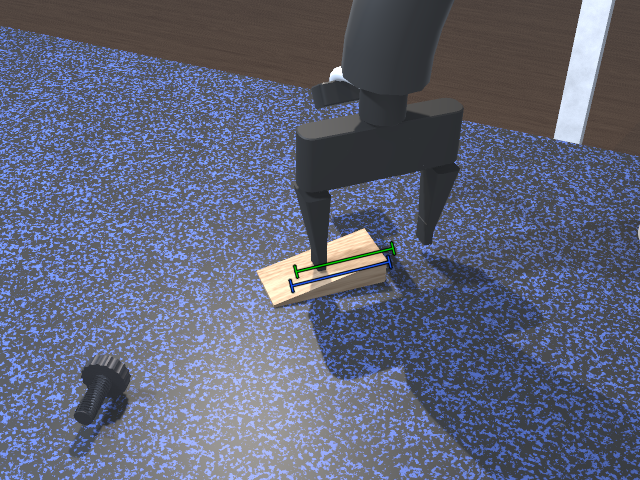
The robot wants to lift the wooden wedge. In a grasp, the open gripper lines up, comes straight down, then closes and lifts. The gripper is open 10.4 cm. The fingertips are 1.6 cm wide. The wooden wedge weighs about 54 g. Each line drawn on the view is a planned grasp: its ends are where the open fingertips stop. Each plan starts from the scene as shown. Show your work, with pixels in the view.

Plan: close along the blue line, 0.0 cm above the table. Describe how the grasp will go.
Open fingertips: (291, 286) and (389, 261)
Way in: a finger hits the wooden wedge at (294, 284).
Answer: A finger hits the wooden wedge on the way in.

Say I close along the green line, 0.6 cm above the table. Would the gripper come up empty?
Open fingertips: (296, 271) and (392, 248)
Way in: a finger hits the wooden wedge at (298, 273).
Answer: Yes.
